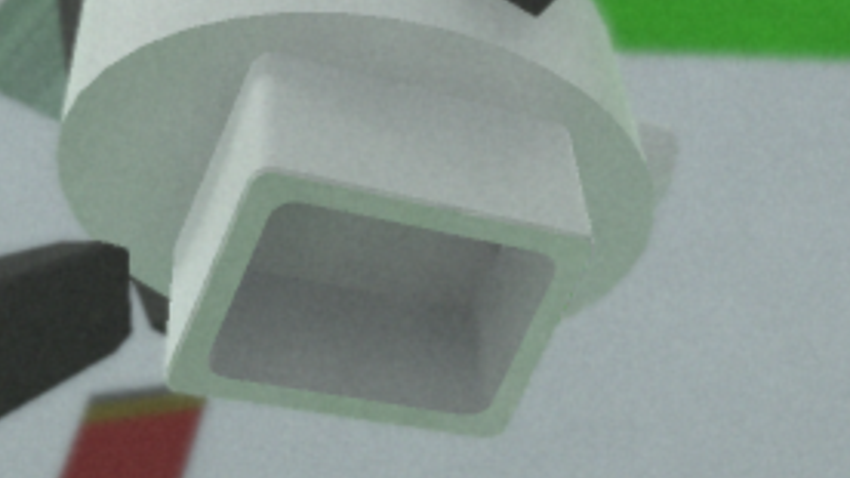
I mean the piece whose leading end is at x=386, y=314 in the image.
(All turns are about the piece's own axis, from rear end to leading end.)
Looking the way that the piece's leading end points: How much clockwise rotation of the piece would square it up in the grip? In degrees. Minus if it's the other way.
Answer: -17
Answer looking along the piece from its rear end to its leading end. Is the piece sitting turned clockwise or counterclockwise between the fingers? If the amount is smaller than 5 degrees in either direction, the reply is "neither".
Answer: clockwise
